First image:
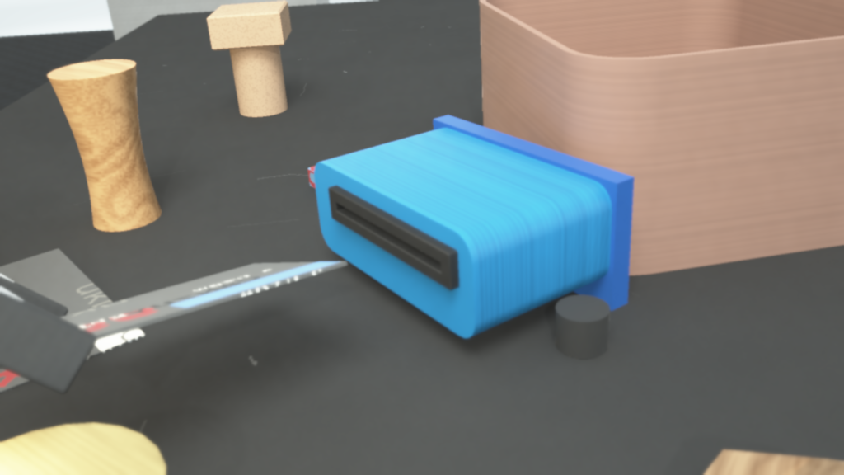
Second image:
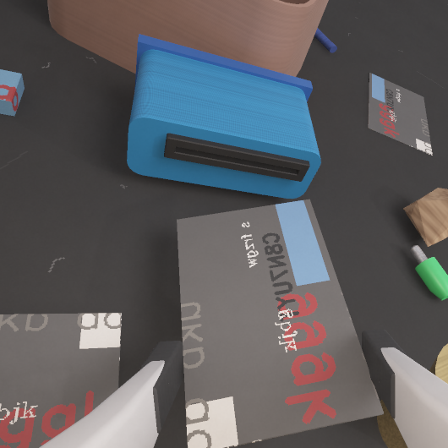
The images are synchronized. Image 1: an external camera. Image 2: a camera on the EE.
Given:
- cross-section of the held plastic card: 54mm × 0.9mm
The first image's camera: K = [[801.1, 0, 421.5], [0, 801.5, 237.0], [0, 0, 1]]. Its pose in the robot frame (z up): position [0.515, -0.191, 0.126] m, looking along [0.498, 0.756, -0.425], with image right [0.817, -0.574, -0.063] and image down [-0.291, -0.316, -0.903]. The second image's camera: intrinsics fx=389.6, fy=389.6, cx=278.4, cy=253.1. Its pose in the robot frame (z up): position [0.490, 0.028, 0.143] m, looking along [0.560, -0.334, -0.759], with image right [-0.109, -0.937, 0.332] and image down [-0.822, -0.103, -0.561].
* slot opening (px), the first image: (383, 234)
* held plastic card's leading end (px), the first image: (296, 263)
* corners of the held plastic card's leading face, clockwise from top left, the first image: (256, 263), (344, 261), (345, 264), (257, 266)
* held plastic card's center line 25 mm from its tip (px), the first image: (210, 288)
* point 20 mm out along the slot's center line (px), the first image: (322, 255)
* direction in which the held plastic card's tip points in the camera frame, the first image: [0.78, -0.23, 0.58]
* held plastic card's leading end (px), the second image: (244, 209)
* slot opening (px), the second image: (239, 161)
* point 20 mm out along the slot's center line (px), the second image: (242, 195)
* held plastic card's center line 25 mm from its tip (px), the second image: (254, 258)
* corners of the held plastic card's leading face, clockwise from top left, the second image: (180, 218), (306, 199), (306, 200), (180, 220)
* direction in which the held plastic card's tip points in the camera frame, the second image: [-0.19, -0.78, 0.60]
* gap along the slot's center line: 28.0 mm
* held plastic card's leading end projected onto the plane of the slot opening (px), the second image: (240, 161)
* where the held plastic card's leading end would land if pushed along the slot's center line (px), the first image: (383, 234)
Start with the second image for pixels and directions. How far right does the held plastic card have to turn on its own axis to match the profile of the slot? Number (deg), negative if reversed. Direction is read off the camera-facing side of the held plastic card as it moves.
20
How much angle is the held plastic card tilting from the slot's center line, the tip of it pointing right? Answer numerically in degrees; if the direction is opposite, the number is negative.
-5
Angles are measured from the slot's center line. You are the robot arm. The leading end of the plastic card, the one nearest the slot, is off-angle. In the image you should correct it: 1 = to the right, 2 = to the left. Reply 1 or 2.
1
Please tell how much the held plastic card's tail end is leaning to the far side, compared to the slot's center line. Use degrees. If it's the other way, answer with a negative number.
-4
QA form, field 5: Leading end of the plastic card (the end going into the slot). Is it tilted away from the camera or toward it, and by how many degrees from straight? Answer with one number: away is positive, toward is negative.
4°
